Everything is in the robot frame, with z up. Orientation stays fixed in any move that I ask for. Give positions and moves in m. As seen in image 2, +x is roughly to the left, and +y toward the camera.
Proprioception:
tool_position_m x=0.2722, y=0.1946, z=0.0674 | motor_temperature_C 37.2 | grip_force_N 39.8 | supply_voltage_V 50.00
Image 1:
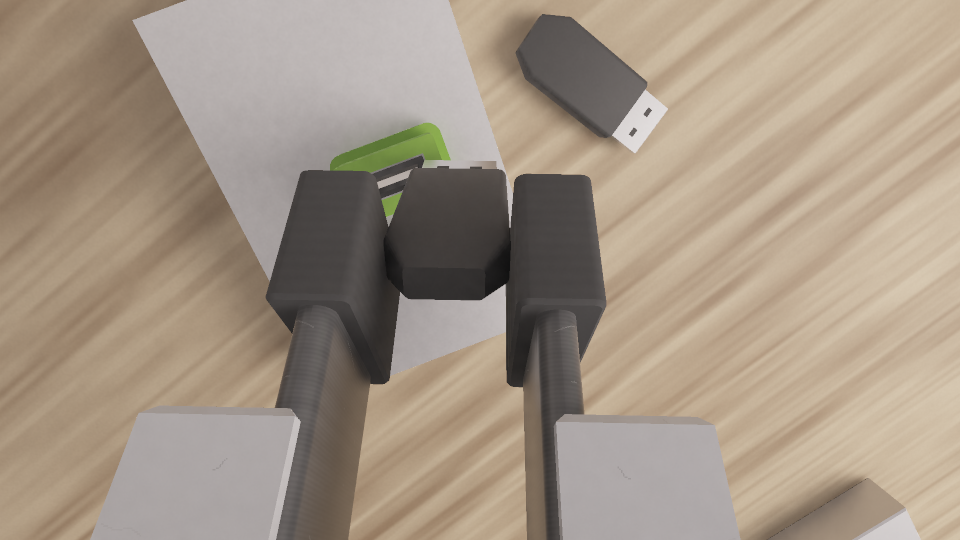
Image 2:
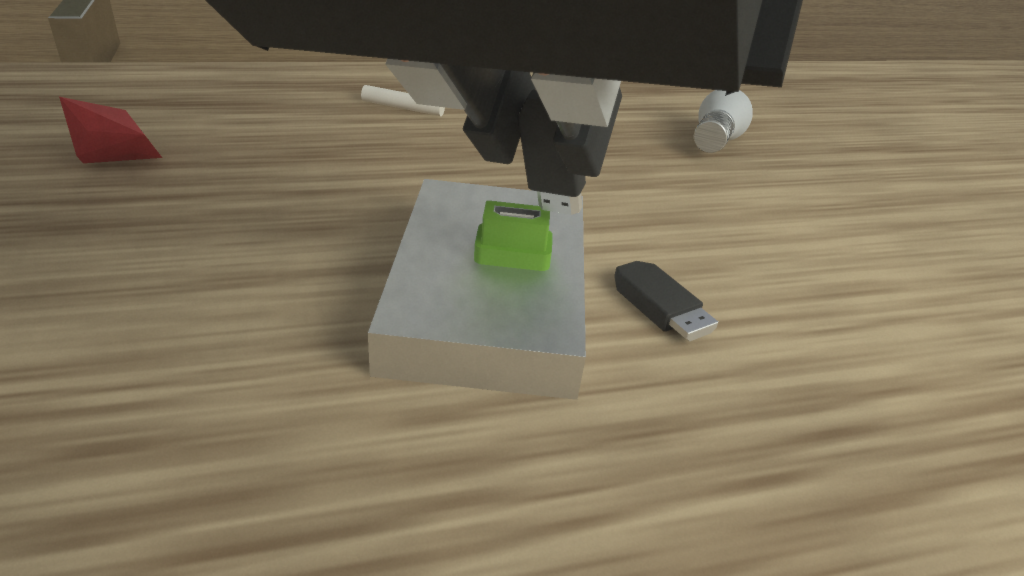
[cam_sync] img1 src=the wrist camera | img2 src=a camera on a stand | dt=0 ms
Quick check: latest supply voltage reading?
50.00 V
